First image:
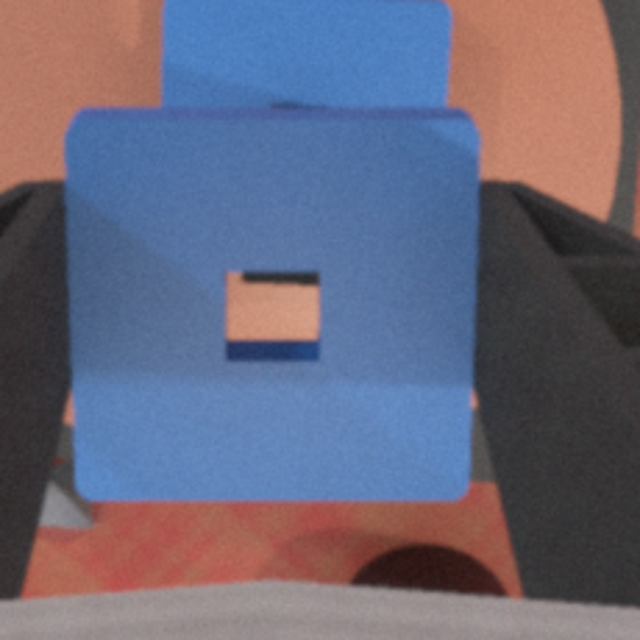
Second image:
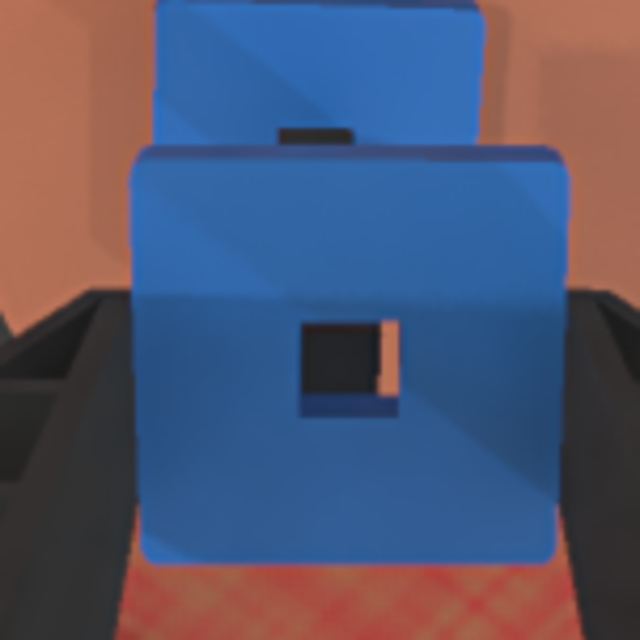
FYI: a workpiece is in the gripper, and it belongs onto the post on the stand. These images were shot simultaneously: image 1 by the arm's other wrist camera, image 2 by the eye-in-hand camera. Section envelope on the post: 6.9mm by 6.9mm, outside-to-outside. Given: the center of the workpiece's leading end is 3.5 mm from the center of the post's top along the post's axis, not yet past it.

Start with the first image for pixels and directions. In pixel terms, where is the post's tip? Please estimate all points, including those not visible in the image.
[282, 246]
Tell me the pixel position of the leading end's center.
[272, 296]
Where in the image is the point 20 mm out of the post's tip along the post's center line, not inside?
[270, 312]
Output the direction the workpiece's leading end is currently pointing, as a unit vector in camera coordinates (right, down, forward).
[0.00, -0.27, 0.96]
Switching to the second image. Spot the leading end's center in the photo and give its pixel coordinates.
[349, 348]
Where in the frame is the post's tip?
[338, 371]
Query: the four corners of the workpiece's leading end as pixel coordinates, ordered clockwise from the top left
[133, 143], [565, 144], [550, 540], [146, 540]
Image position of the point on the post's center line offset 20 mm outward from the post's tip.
[351, 483]
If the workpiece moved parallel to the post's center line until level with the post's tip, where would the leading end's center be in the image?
[346, 331]
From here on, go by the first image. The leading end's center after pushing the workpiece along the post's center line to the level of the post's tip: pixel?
[274, 285]
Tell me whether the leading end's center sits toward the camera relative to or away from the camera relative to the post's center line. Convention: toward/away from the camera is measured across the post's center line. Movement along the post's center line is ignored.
Away
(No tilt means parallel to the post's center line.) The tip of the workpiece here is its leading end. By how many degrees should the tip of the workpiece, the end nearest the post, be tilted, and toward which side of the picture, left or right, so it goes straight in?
3.4° to the right
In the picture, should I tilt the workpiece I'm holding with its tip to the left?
No
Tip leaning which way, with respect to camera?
Toward the camera.
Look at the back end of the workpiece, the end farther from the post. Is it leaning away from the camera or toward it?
Away
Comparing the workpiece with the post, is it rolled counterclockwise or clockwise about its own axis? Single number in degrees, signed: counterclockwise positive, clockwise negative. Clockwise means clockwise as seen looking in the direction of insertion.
2.2
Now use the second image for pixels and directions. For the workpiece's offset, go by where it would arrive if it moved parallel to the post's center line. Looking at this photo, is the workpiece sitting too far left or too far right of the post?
It's sitting too far right.
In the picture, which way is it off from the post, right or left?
right
